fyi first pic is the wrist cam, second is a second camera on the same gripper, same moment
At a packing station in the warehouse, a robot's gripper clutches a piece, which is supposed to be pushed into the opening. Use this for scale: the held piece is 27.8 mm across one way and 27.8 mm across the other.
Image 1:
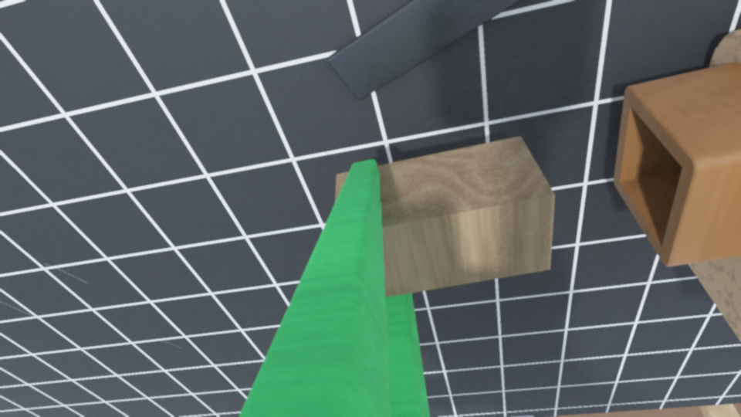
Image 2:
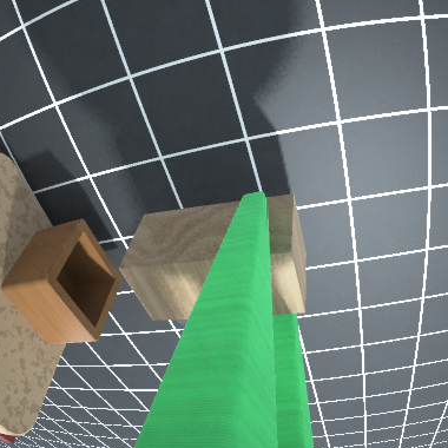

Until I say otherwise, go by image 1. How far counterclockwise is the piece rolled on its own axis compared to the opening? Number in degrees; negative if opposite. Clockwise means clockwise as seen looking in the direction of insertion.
2.2
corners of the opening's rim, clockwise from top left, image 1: [630, 105], [682, 167], [661, 247], [619, 181]
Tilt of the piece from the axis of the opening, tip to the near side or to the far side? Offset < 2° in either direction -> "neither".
far side
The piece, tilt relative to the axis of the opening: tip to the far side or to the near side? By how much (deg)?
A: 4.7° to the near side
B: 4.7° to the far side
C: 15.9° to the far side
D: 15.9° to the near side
B
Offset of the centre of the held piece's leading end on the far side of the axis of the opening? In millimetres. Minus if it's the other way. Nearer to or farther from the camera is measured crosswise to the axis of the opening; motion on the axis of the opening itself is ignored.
0
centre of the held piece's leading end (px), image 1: [535, 201]
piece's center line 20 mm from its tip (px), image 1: [465, 214]
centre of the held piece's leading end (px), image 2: [147, 267]
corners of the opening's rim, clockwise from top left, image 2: [83, 231], [115, 279], [95, 328], [56, 279]
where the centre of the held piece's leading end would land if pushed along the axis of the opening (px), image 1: [646, 181]
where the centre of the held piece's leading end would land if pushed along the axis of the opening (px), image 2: [86, 278]
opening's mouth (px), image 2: [88, 279]
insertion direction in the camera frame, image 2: [-0.96, 0.19, 0.20]
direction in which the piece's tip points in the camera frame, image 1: [0.97, -0.19, -0.12]
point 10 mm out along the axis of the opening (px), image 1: [606, 183]
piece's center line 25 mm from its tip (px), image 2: [210, 261]
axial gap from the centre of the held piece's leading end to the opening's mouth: 29 mm
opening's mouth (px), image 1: [645, 175]
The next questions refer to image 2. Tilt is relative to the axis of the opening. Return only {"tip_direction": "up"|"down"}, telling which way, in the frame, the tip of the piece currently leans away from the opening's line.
{"tip_direction": "up"}
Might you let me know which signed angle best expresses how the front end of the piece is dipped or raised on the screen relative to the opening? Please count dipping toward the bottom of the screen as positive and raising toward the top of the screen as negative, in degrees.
-4.6°
